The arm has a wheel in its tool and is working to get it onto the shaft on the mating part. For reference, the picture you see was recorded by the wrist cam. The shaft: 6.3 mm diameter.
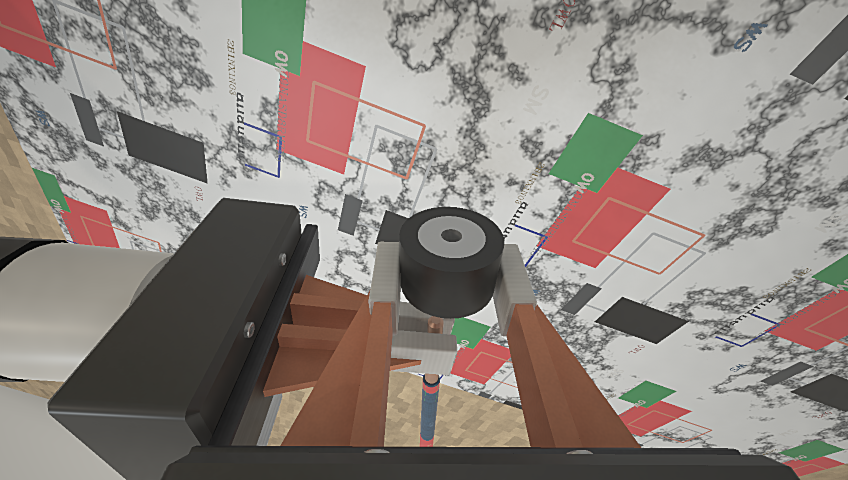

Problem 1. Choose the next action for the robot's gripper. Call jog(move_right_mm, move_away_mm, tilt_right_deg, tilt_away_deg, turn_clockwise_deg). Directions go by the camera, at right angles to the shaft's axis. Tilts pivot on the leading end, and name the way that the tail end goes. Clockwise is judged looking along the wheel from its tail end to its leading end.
jog(-2.9, -0.3, 0, 0, 0)
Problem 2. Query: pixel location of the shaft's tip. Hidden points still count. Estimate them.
(435, 319)
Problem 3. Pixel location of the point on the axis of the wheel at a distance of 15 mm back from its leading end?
(450, 250)
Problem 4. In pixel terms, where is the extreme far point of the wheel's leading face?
(449, 252)
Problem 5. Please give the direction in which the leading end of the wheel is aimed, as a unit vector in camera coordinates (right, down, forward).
[-0.03, 0.78, 0.63]
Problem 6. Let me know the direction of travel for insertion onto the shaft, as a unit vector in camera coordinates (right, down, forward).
[-0.03, 0.78, 0.63]
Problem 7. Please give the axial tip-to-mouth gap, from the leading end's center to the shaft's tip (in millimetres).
21.1
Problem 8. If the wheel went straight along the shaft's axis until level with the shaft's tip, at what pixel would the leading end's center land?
(443, 320)
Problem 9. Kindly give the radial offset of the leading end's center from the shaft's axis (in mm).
2.9
